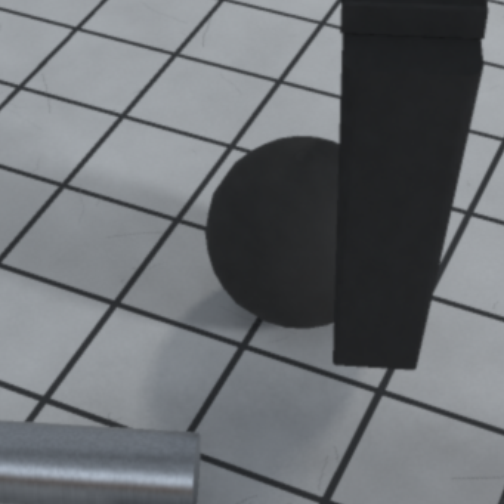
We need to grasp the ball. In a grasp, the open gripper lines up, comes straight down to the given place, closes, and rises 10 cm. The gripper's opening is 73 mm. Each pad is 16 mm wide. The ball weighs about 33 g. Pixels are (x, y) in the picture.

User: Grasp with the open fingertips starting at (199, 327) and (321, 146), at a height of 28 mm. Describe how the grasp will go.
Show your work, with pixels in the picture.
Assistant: Way in: clear.
The fingers overlap it by 19 mm from their tips.
Width at the pads: 45 mm
Once gripped, the pads press on it about 10° from head-on.
Weight: about 33 g
Center of mass: (301, 232), 6 mm horizontally from the middle of where it's gripped
The pads can hold that.
Answer: It's held firmly, and lifts cleanly.
